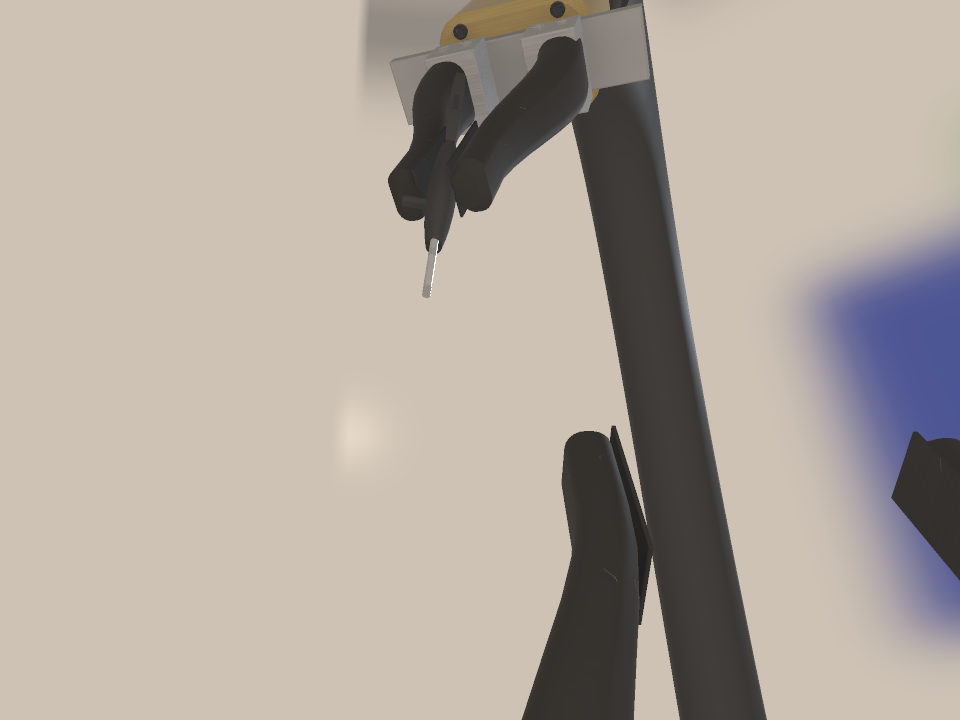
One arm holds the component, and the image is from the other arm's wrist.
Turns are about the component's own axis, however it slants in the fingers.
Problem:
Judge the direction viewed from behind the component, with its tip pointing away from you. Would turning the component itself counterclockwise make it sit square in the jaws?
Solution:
No
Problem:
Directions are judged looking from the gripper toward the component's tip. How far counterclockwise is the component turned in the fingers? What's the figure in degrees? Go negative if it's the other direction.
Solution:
26
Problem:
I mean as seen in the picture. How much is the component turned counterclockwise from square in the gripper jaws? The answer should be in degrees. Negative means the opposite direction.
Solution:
-26
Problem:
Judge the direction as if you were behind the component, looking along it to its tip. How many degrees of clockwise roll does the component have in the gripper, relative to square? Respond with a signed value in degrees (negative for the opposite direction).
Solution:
-26
